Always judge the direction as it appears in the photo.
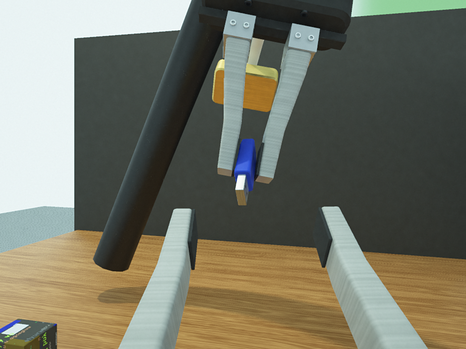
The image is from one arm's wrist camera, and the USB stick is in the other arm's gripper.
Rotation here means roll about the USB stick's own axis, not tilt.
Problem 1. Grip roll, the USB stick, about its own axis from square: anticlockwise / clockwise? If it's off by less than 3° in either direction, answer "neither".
Anticlockwise

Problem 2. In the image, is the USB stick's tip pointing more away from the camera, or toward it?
Toward

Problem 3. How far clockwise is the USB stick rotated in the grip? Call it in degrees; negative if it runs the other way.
-16.8
